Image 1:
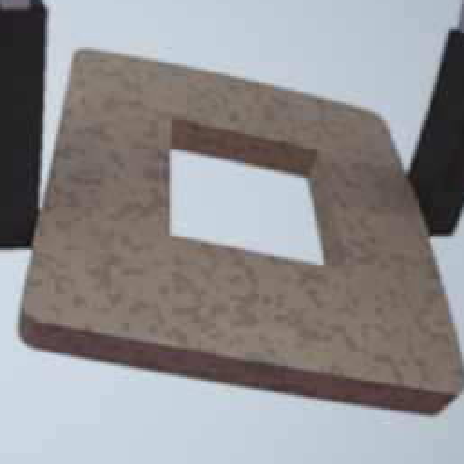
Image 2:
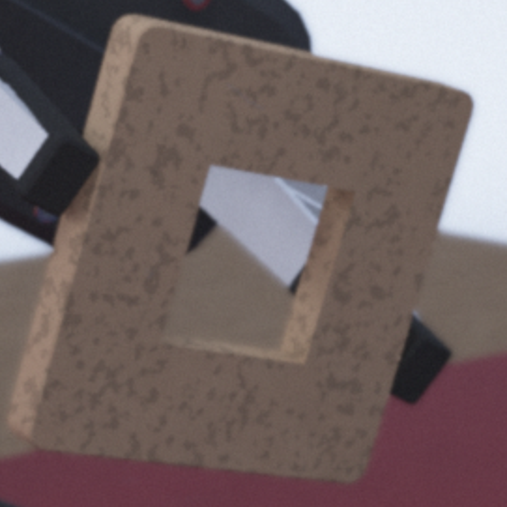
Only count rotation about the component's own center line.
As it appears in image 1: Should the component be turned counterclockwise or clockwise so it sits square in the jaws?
Counterclockwise
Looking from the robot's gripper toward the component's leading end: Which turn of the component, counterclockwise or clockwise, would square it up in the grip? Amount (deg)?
Counterclockwise, 15°
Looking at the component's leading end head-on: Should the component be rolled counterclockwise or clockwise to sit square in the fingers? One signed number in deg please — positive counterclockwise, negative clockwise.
-15
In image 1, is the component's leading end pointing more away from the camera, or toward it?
Away
